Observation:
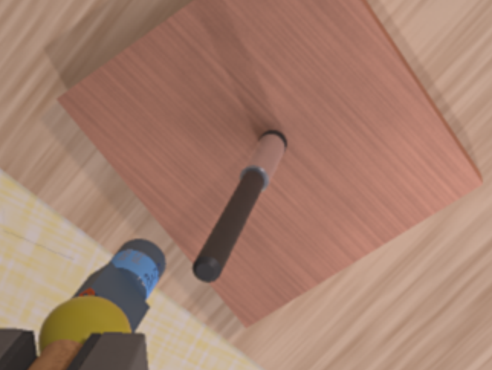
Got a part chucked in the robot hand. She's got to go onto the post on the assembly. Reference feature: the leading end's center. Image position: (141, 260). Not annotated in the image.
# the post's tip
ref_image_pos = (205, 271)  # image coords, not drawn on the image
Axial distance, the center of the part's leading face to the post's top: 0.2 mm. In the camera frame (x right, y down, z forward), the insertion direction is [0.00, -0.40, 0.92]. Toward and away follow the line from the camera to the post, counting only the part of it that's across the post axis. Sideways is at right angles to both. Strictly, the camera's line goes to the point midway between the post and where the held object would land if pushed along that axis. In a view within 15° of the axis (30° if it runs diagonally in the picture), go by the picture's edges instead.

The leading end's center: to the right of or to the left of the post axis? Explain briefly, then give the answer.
Leading end at (141, 260), post at (205, 271)
Gap along the axis ≈ 0.2 mm
Pushed straight on, it lands at (142, 260)
Its miss has a component of 60.1 px to the left
Scale that way ≈ 4.28 px/mm
Offset = 60.1 / 4.28 = 14.0 mm
=> left
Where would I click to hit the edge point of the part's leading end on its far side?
(130, 279)
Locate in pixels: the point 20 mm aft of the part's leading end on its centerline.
(115, 297)
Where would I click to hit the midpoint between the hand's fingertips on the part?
(67, 361)
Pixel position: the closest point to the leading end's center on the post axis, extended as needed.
(205, 272)
